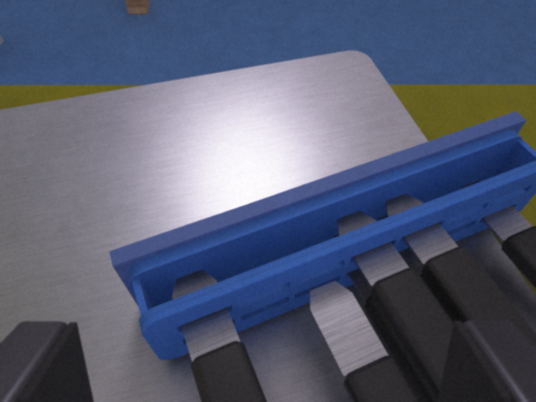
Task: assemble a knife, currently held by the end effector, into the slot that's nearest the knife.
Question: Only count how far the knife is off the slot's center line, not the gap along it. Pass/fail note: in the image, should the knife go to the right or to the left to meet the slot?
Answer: To the right
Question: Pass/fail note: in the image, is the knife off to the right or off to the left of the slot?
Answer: Off to the left
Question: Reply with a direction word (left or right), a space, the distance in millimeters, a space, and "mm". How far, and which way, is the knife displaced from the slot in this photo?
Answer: left 2.1 mm
